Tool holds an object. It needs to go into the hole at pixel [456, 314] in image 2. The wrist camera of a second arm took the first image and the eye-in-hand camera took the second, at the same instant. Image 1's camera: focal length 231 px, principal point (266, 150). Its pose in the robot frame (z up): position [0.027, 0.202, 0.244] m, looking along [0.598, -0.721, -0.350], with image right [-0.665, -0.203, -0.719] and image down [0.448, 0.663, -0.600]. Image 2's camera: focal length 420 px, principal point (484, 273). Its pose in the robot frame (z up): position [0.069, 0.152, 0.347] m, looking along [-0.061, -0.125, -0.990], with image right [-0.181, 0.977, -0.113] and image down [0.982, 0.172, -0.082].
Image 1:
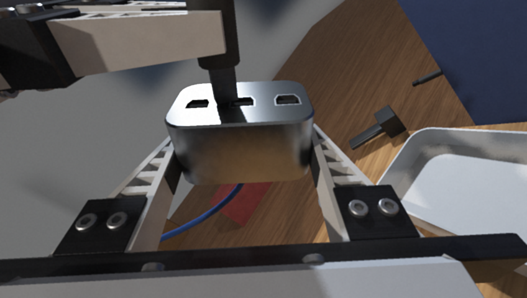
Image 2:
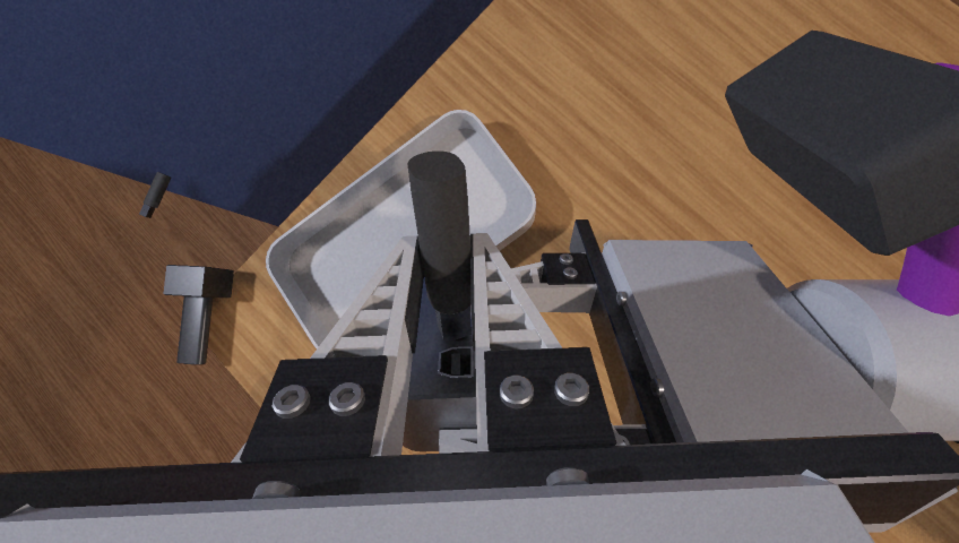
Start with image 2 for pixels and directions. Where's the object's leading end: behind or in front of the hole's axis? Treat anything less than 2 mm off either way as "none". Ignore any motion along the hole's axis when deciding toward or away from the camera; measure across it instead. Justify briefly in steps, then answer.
Image 2: tip at (453, 328), hole at (456, 314)
Image 1: tip at (225, 98), hole at (242, 101)
Let g be the gap along the axis, d the offset away from image 2's camera, and s the offset to the right in image 2
s ≈ -1.2 mm
In image 2 it looks -3.5 mm out along the axis: 0.69 g + 0.72 d + 0.01 s = -3.5
In image 1 it looks -6.1 mm across the axis (right is positive): 1.0 d = -6.1
Solving: g = 1.3 mm, d = -6.1 mm
Answer: In front

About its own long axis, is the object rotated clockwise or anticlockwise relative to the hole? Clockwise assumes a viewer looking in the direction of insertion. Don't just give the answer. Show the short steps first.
Across its tip, its midline runs from (440, 332) to (466, 324)
Matched to the hole, that would run from (439, 329) to (467, 328)
So it's rolled about 19° anticlockwise
Answer: Anticlockwise

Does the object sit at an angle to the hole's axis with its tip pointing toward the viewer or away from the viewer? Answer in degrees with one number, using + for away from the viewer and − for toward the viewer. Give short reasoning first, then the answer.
Tip at (453, 328)
30 mm back along its center line: (443, 236)
If it were straight, that would be at (443, 236)
The difference has a component of 0.0 px away from the viewer
At about 2.68 px/mm, that's 0.0 / 2.68 = 0.0 mm
Its back end leans asin(0.0 / 30) = 0° that way
Answer: 0

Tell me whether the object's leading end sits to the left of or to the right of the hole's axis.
Left

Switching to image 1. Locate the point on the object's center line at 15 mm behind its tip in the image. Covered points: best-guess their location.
(218, 54)

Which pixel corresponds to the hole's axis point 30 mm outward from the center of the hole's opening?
(232, 3)

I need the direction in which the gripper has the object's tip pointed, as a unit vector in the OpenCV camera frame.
[0.03, 0.79, 0.61]

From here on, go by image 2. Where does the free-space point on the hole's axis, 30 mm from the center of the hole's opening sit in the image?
(448, 224)

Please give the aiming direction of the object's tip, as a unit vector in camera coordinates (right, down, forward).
[0.02, 0.76, 0.65]

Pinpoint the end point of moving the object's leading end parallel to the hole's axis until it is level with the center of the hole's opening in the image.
(454, 331)

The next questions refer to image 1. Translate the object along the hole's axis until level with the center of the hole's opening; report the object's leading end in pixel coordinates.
(225, 101)
